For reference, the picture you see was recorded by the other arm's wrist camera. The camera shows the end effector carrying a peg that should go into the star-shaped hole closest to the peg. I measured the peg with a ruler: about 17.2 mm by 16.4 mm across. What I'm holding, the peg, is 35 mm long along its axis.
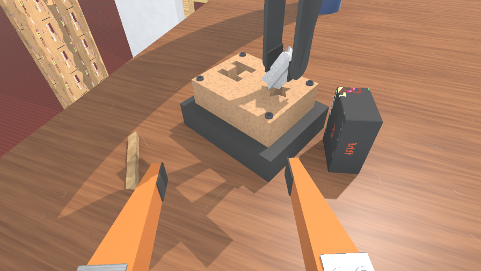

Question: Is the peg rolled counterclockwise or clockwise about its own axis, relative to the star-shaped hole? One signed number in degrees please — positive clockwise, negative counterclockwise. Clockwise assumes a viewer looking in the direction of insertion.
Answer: -27
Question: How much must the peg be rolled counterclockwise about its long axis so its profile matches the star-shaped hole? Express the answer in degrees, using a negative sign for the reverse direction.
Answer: -27
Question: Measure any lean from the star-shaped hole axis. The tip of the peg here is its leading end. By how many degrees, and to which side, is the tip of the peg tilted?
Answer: 26° to the left
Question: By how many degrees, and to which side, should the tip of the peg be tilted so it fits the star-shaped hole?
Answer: 26° to the right
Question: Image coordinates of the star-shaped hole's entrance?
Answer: (277, 90)
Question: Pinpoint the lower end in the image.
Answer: (270, 82)
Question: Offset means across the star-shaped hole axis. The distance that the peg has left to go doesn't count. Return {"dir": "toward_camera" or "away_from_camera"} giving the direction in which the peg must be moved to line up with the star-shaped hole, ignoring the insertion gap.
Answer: {"dir": "toward_camera"}
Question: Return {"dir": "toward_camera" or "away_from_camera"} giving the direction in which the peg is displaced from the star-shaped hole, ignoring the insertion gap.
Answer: {"dir": "away_from_camera"}
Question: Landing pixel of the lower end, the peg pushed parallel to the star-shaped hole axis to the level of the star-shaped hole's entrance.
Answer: (270, 88)
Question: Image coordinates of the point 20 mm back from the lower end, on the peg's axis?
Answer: (283, 67)
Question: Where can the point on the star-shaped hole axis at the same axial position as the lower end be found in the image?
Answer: (278, 84)
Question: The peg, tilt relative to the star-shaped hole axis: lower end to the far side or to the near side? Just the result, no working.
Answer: Far side
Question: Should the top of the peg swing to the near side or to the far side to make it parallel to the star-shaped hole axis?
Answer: Far side
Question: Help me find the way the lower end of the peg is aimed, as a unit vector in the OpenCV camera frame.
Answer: [-0.38, 0.41, 0.83]
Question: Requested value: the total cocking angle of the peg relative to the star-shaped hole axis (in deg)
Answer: 30
